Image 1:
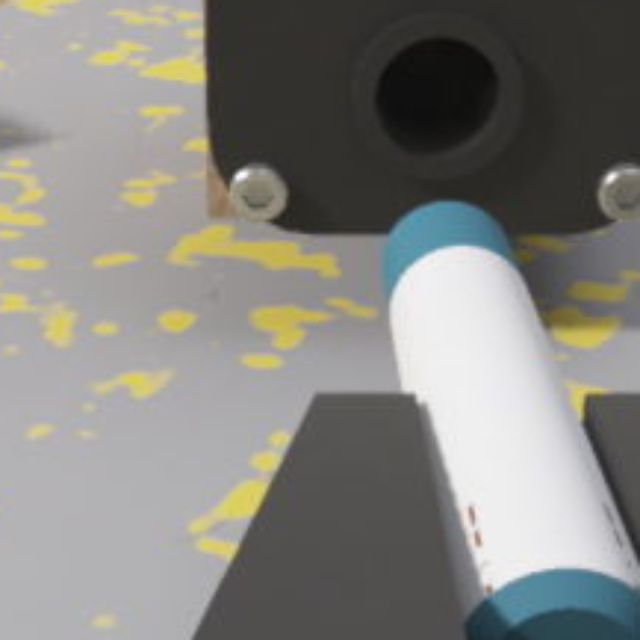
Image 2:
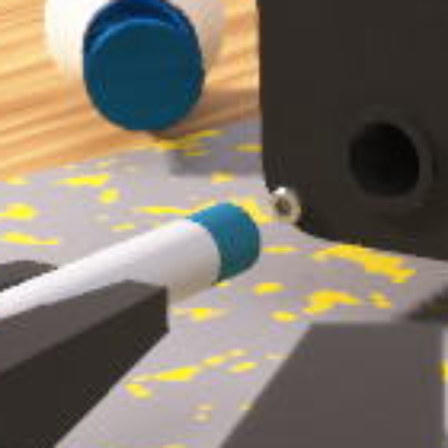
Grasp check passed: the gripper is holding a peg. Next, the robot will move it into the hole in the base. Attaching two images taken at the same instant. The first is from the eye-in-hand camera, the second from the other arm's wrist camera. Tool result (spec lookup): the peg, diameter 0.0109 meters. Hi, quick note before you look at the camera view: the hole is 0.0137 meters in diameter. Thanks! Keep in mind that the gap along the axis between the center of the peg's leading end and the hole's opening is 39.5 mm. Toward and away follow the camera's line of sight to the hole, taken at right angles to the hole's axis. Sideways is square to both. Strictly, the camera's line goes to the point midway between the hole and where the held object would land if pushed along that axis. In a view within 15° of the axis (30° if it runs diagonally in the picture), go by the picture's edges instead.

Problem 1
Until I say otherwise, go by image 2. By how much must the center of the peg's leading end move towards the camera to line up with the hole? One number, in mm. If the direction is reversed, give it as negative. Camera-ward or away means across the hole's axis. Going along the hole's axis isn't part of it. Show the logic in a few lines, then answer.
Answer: Image 2: leading end at [235, 235], hole at [383, 161]
Image 1: leading end at [444, 257], hole at [438, 99]
Let g be the gap along the axis, d the offset away from image 2's camera, and s the offset downward in image 2
s ≈ 0.0 mm
In image 2 it looks 24.9 mm out along the axis: 0.56 g + 0.83 d = 24.9
In image 1 it looks -3.1 mm across the axis (right is positive): -0.97 d + 0.24 s = -3.1
Solving: g = 39.7 mm, d = 3.2 mm
So: 3.2

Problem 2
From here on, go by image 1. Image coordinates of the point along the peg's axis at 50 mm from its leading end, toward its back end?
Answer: [534, 571]

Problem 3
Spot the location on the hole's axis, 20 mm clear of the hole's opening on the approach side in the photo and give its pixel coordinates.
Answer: [455, 161]

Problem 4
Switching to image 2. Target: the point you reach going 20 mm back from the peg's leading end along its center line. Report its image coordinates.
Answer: [157, 270]

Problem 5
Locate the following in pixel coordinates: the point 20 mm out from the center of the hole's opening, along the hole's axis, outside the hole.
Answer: [319, 193]

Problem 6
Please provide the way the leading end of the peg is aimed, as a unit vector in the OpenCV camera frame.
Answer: [0.46, -0.21, 0.86]

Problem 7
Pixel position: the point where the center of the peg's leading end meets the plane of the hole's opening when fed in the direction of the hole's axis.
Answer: [369, 168]

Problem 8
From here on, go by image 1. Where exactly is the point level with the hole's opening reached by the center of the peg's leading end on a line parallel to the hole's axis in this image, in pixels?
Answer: [412, 114]

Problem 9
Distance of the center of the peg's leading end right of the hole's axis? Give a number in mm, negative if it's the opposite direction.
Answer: -3.1

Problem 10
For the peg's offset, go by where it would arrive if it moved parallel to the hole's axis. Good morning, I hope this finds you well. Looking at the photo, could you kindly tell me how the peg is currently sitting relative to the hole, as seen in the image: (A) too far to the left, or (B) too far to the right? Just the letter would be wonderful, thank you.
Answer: A

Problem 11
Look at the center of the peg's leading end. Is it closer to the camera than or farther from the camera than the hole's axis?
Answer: Farther

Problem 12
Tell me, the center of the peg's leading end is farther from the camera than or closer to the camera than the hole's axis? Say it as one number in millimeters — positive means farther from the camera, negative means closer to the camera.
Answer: 0.9
